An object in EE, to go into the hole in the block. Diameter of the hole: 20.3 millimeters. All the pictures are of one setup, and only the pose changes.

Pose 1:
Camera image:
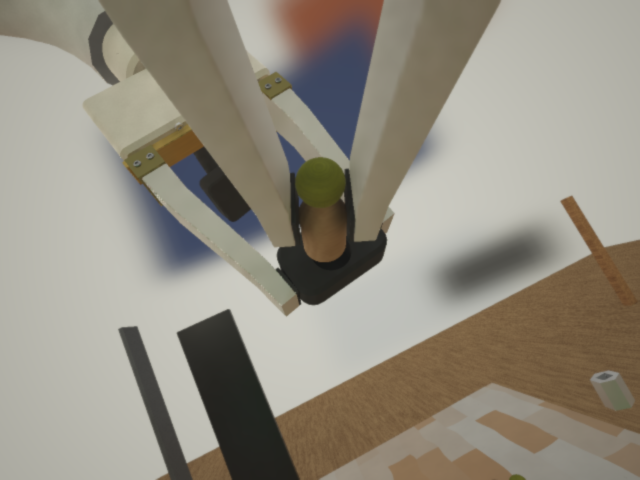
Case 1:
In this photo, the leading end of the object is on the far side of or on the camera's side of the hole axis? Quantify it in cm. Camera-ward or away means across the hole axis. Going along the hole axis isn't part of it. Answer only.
0.0 cm
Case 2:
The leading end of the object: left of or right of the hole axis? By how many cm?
Left, 0.3 cm
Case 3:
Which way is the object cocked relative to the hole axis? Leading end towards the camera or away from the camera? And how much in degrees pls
0°
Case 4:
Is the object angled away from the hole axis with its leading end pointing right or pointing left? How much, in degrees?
0°
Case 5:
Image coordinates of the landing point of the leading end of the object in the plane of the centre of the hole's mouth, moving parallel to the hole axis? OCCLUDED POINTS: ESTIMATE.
(325, 252)

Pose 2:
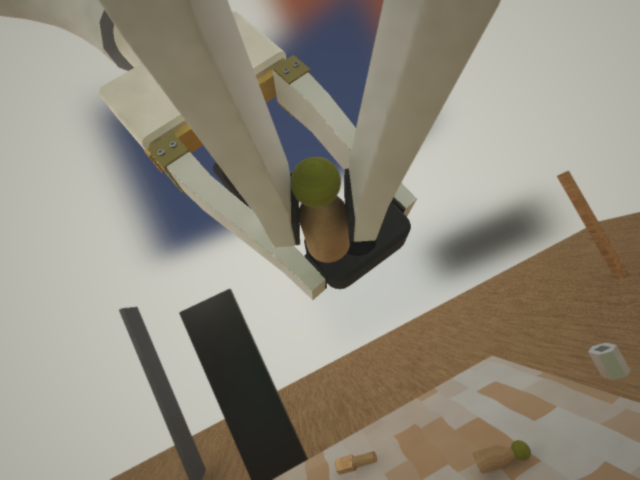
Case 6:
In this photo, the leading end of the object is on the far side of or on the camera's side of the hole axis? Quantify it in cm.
Camera's side, 1.0 cm
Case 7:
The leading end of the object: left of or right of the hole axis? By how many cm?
Left, 1.4 cm
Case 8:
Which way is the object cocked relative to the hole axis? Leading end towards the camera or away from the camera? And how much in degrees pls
Towards, 4°
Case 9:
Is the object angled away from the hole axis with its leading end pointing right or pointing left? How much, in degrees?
Right, 5°
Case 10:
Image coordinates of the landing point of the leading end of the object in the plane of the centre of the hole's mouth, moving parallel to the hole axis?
(329, 253)
